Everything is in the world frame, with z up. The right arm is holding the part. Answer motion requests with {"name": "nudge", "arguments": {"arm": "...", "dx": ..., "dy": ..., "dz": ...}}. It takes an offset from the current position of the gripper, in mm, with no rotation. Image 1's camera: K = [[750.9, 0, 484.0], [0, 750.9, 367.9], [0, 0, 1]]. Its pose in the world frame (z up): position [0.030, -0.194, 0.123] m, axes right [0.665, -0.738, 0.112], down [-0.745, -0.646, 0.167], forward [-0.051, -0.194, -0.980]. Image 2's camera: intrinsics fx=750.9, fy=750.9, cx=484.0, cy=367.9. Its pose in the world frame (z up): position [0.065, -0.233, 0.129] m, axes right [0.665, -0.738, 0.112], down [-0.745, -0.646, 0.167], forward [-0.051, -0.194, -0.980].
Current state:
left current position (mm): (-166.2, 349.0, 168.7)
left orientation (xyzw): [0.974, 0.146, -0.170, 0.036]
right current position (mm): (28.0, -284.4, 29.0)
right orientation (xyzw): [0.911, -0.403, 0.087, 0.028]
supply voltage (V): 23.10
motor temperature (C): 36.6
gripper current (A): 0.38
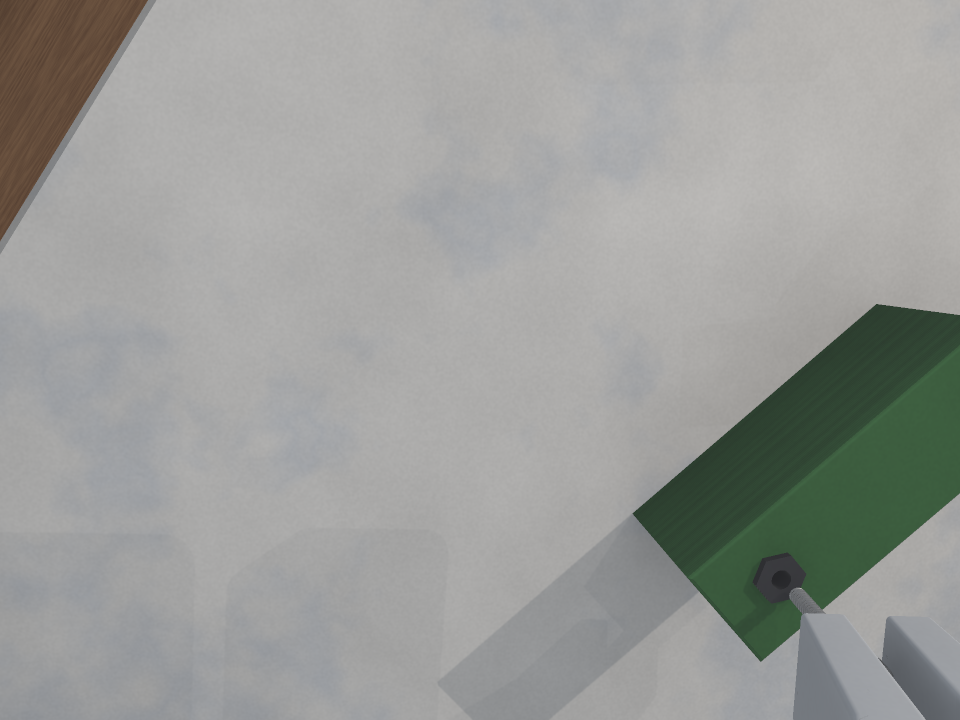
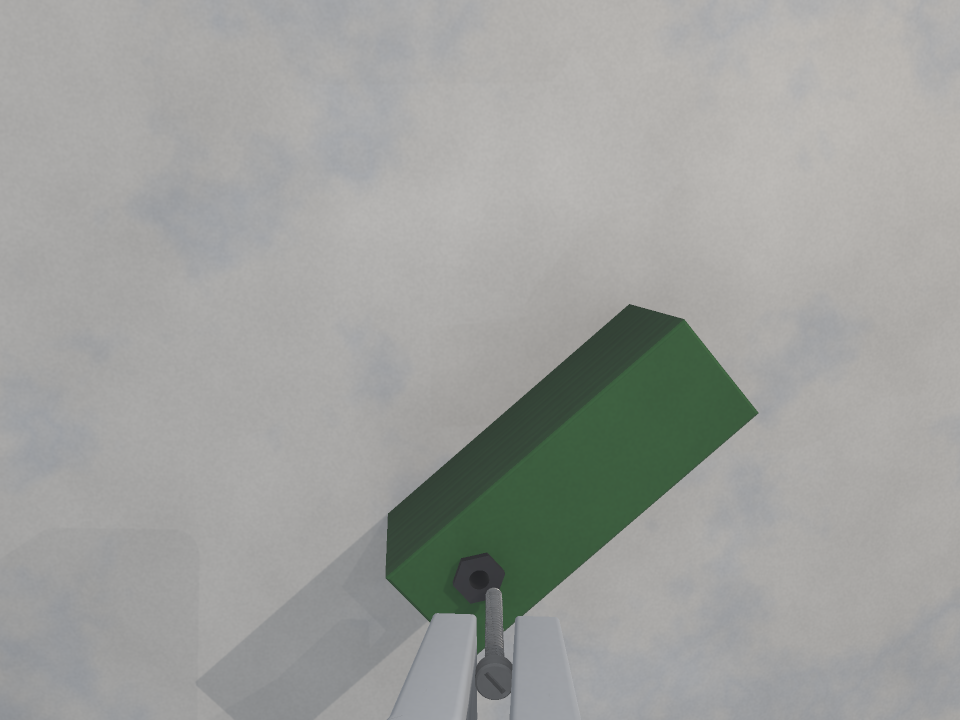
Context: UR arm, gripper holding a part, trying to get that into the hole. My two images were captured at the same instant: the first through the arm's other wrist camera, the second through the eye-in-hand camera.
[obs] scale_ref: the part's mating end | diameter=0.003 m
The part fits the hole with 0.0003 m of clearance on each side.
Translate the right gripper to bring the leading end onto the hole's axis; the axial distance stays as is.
{"name": "nudge", "arguments": {"arm": "right", "dx": 0.1, "dy": 3.4, "dz": 0.0}}

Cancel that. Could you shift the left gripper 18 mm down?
{"name": "nudge", "arguments": {"arm": "left", "dx": 0.0, "dy": 0.0, "dz": -18.0}}
